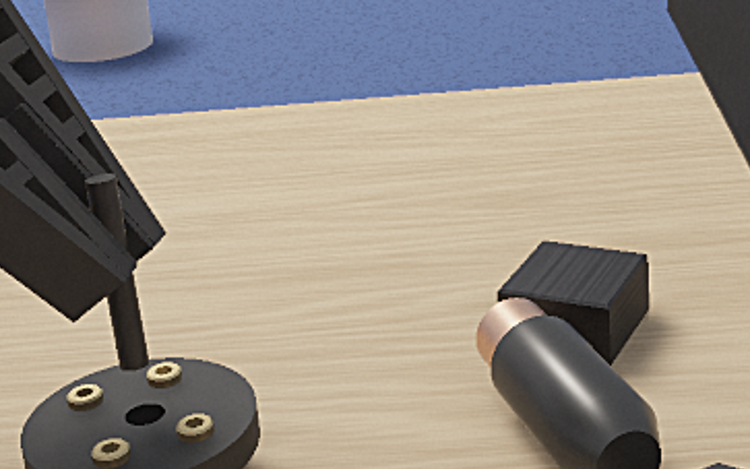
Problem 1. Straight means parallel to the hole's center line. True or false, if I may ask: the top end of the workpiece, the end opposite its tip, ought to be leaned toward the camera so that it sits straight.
True
